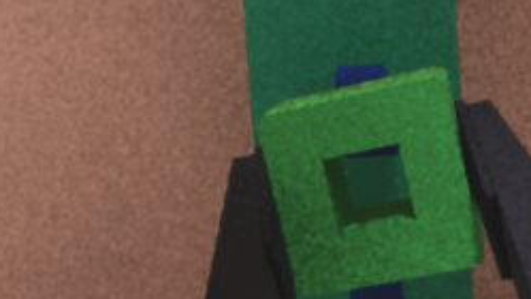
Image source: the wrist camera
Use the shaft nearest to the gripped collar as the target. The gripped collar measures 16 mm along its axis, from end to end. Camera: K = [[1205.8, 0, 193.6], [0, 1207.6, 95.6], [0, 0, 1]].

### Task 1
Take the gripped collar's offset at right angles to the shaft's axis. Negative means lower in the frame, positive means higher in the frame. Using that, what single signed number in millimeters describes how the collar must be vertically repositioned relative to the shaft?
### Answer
+4 mm

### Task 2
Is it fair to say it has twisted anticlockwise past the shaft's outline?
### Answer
Yes

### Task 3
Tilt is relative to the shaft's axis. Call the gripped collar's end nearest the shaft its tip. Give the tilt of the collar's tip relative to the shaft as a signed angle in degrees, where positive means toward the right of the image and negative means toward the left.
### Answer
+6°

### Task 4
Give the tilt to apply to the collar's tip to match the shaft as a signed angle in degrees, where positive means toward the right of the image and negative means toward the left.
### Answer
-6°

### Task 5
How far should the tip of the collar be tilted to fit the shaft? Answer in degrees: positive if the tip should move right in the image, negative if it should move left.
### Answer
-6°

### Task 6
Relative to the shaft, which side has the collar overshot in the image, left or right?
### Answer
Right

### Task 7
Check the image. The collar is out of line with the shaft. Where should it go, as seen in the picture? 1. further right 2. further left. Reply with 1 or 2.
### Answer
2
